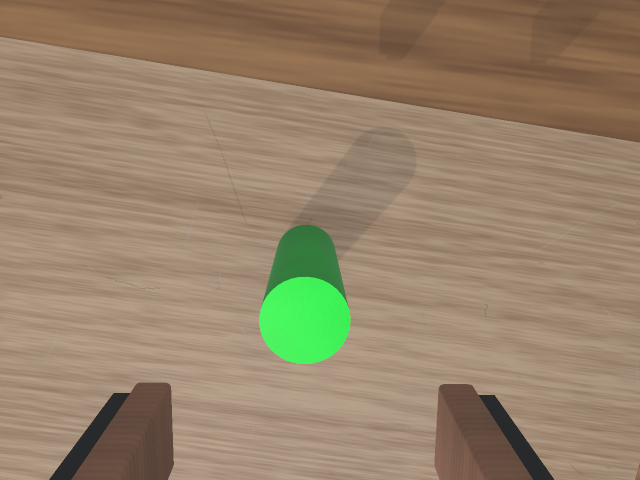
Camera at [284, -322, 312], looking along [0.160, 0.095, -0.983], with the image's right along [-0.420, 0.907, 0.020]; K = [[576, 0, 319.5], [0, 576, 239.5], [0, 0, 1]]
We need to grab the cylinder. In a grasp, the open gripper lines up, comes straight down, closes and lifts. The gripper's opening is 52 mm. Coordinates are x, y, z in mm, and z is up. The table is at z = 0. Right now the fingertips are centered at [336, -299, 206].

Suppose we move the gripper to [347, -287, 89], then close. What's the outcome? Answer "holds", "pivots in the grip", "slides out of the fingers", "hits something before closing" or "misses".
holds

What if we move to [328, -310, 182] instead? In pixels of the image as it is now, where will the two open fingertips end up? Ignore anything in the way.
[167, 324] and [388, 326]

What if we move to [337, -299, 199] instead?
[181, 407] and [427, 408]

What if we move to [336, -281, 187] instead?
[261, 411] and [483, 412]

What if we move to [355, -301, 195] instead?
[143, 466] and [378, 467]

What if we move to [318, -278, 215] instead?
[307, 410] and [593, 411]

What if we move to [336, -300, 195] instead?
[181, 397] and [421, 398]

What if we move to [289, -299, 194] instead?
[274, 200] and [526, 204]

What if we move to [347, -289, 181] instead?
[217, 426] and [429, 427]
